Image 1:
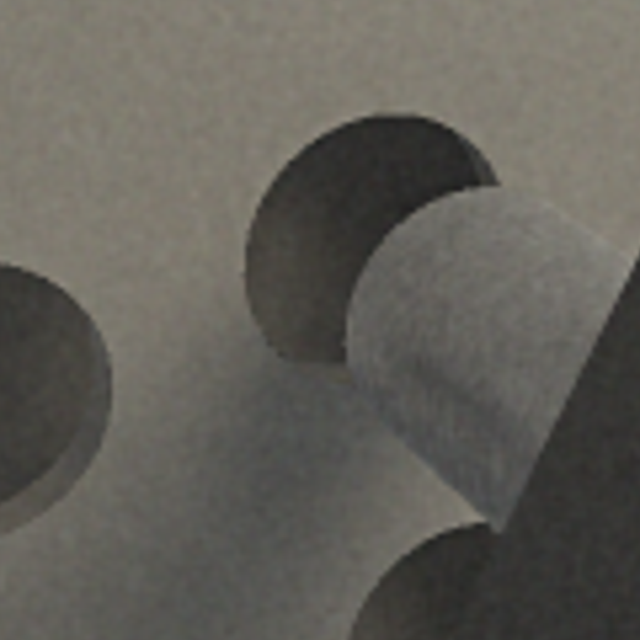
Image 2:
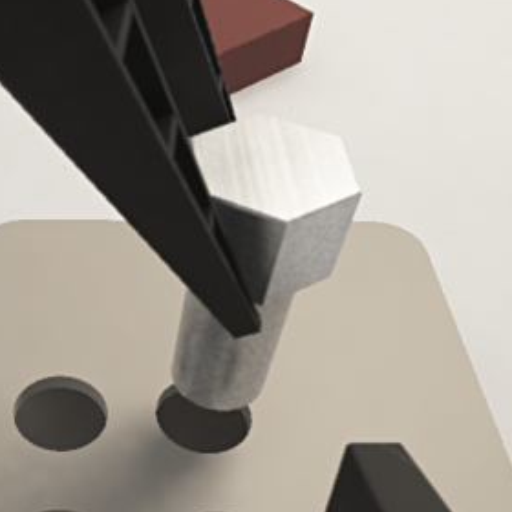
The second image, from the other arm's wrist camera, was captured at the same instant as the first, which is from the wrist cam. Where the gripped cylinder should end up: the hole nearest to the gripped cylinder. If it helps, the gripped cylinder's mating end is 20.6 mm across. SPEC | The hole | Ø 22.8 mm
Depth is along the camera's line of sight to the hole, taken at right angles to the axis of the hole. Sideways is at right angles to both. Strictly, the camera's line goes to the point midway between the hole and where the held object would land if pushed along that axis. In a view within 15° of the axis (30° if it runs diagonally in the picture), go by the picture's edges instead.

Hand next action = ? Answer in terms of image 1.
It's lined up and straight, so slide it straight in.
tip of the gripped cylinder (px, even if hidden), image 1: [461, 309]
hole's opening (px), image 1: [380, 252]
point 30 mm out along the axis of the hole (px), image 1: [557, 395]
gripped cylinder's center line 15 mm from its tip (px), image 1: [555, 384]
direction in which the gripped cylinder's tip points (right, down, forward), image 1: [-0.51, -0.38, 0.77]
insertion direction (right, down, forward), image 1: [-0.51, -0.38, 0.77]
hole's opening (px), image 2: [203, 414]
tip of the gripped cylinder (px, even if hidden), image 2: [215, 379]
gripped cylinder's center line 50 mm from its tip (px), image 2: [263, 197]
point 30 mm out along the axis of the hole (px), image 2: [226, 327]
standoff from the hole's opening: 13 mm
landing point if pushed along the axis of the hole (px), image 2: [206, 414]
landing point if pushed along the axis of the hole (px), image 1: [388, 251]
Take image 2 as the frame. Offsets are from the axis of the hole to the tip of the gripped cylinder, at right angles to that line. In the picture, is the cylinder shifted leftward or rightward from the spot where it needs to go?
It's shifted rightward.
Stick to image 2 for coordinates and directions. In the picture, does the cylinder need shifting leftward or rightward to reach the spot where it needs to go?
It needs shifting leftward.
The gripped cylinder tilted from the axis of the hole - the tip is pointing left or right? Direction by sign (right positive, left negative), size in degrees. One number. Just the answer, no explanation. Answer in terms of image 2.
0
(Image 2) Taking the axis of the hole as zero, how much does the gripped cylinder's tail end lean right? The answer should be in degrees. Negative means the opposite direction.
0
